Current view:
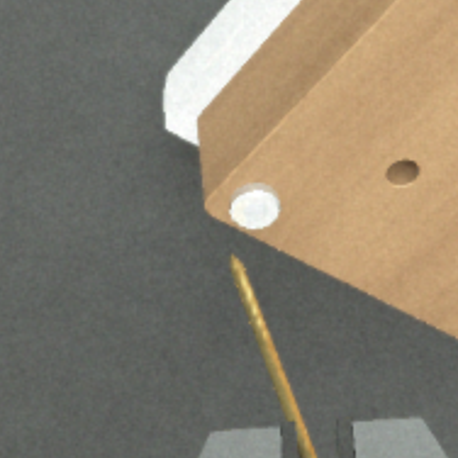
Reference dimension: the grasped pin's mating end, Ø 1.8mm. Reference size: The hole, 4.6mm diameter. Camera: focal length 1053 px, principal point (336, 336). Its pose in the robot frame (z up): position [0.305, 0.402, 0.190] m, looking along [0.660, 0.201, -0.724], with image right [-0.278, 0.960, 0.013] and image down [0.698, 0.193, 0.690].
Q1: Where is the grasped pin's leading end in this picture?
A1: (231, 254)
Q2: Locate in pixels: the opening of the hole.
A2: (403, 174)
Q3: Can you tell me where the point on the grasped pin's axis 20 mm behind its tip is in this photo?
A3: (270, 356)
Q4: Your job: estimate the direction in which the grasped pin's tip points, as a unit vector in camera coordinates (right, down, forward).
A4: [-0.31, -0.69, 0.66]
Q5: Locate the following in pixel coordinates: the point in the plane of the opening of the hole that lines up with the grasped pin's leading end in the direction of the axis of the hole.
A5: (229, 239)
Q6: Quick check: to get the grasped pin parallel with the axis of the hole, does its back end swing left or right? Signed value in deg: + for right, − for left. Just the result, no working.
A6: -10
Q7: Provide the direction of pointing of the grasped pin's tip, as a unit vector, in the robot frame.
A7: [0.04, -0.30, -0.95]
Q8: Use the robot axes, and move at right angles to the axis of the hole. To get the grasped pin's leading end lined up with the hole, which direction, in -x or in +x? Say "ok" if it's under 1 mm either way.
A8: -x
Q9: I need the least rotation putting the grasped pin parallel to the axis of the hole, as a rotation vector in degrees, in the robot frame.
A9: [8, 6, -2]
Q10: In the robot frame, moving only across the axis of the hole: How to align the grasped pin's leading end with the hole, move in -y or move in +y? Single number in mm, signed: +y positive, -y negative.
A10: 20.4
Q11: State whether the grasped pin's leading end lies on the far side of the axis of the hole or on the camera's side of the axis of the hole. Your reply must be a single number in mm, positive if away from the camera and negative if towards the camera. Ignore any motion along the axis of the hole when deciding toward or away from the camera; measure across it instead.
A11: 5.7
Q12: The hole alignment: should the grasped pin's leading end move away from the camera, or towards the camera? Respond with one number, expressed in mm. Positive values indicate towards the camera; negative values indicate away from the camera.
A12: 5.7
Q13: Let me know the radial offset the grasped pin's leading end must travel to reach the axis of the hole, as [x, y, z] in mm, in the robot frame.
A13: [-15.4, 20.4, -2.2]
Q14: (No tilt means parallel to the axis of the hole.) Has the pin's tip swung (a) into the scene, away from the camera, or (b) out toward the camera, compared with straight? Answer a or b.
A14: a
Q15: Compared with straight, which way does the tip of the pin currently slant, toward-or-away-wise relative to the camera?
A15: Away from the camera
